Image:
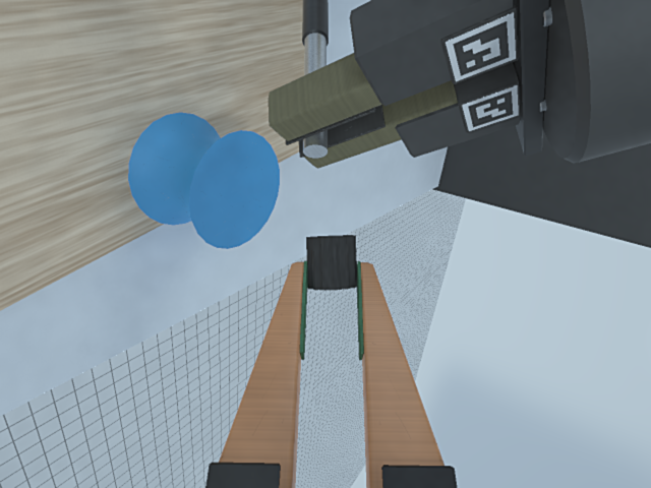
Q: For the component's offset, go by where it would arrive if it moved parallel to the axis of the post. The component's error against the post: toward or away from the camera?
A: Away

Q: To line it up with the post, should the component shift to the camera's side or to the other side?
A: the camera's side

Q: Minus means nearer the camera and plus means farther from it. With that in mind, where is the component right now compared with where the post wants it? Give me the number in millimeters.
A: +7 mm

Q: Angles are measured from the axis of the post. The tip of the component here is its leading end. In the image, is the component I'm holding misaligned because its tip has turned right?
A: No

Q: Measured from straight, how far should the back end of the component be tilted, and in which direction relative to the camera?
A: 18°, toward the camera

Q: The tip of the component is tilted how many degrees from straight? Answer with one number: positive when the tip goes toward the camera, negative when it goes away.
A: +18°

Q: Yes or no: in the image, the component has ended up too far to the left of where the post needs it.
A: No

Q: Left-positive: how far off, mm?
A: -5 mm

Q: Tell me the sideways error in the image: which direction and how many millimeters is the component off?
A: Right, 5 mm
